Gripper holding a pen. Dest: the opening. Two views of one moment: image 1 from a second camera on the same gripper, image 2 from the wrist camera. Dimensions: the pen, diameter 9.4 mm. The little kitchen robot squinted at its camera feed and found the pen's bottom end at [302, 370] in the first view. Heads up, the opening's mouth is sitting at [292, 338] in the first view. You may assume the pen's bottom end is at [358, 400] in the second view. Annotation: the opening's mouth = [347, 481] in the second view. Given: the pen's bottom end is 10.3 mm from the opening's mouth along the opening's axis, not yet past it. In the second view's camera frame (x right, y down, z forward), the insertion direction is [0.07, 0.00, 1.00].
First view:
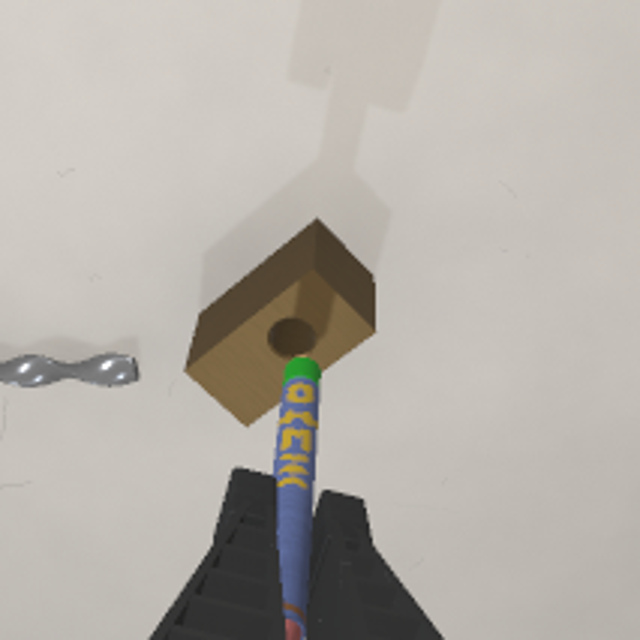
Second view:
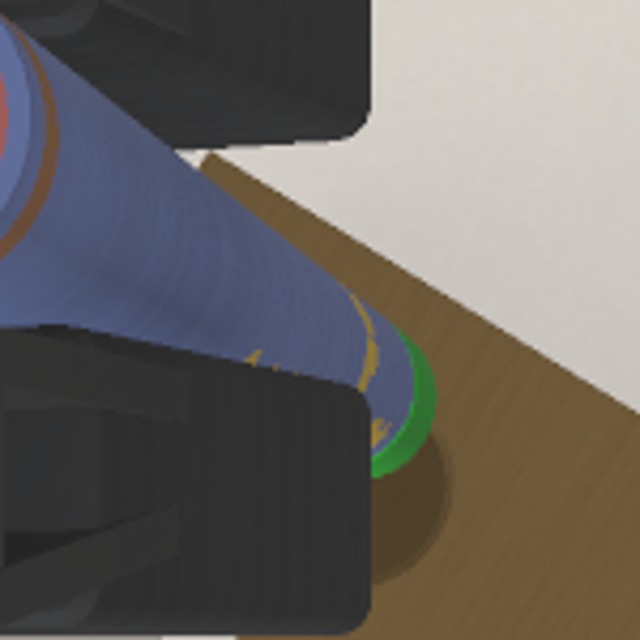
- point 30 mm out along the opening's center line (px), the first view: [285, 402]
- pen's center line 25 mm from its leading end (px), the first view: [298, 427]
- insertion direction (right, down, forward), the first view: [0.06, -0.55, 0.83]
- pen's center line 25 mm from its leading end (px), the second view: [280, 355]
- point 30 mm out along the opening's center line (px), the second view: [256, 444]
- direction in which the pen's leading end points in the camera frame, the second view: [0.07, 0.00, 1.00]
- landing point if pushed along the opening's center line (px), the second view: [384, 415]
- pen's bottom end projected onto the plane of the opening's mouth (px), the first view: [304, 349]
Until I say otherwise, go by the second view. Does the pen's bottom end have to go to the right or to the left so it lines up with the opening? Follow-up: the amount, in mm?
2 mm left
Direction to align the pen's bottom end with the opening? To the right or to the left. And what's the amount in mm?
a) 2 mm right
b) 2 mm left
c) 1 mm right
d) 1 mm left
b
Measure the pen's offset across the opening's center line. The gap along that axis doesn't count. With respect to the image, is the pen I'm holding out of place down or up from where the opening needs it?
up
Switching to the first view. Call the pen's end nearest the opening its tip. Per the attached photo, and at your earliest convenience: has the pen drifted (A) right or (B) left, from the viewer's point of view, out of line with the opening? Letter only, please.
A
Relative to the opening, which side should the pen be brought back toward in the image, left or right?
Left
